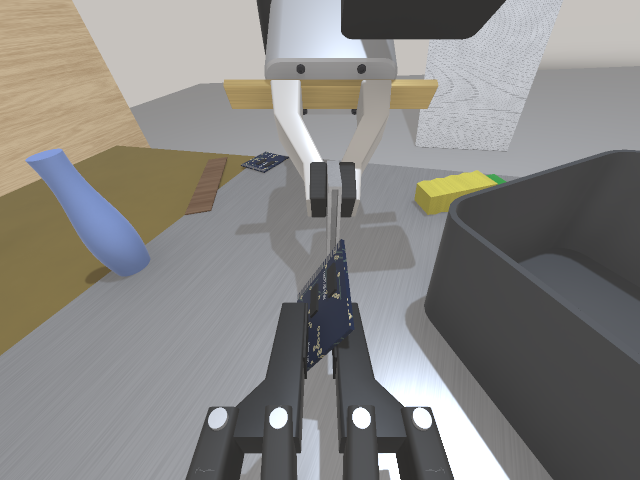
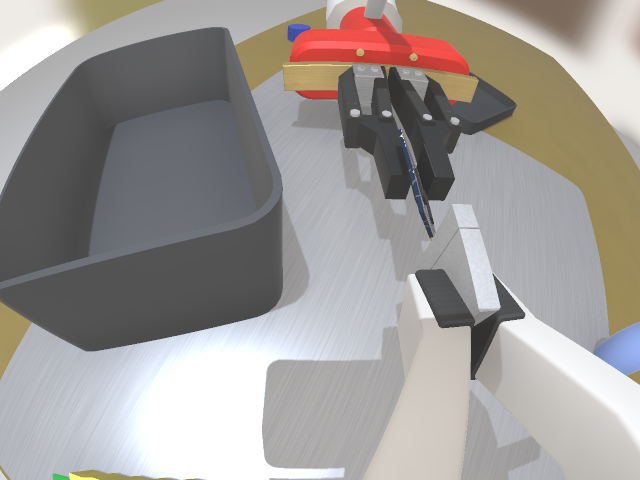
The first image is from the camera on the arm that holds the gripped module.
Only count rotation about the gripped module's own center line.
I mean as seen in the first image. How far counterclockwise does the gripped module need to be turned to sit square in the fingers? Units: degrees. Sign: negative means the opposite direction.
29
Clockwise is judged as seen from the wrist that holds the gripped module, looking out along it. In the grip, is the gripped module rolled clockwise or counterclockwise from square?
Clockwise
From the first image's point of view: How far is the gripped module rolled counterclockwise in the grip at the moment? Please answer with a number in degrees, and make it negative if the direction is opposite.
-29
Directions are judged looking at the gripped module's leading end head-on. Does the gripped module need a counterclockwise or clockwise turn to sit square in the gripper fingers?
Clockwise
